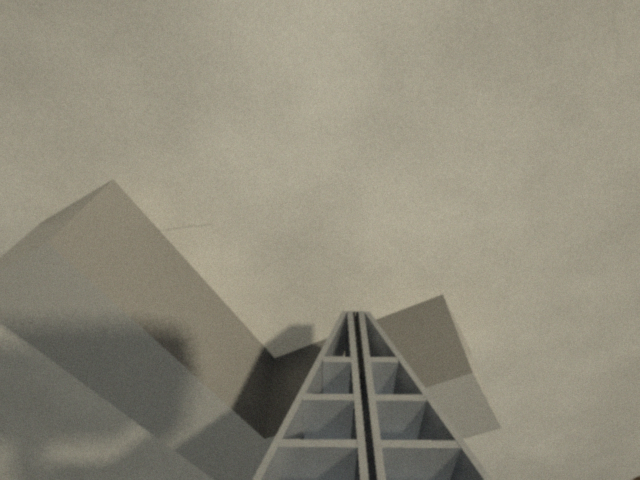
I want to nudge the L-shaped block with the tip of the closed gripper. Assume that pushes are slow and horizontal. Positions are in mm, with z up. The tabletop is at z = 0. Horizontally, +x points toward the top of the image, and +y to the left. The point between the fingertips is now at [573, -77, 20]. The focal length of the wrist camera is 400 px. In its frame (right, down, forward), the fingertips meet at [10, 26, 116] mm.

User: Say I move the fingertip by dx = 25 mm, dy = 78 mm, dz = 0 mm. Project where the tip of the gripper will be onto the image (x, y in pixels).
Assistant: [52, 262]

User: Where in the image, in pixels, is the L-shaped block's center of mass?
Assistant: [258, 372]

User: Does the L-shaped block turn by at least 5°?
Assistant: Yes
